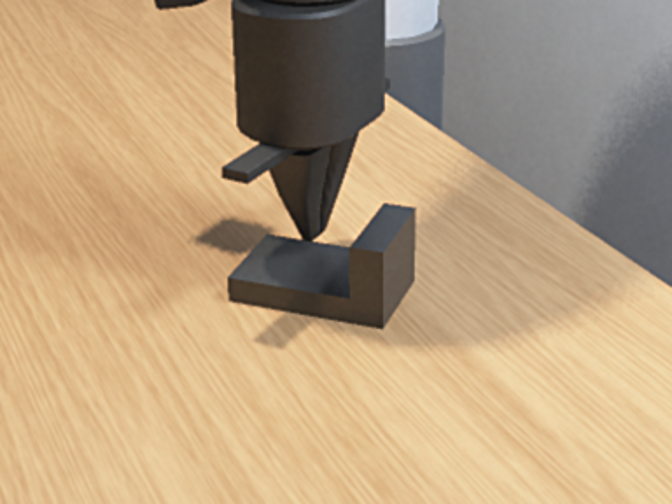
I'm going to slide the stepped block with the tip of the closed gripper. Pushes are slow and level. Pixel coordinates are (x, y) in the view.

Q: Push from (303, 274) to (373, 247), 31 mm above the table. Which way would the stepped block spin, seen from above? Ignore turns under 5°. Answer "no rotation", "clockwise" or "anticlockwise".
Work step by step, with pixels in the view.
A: In the view, it goes mostly right.
The center of mass is at (339, 271). Projected to the push's height, it's at (339, 236).
The push's line passes below the center of mass.
Pushing right, below the center of mass, turns it counterclockwise.
Answer: anticlockwise
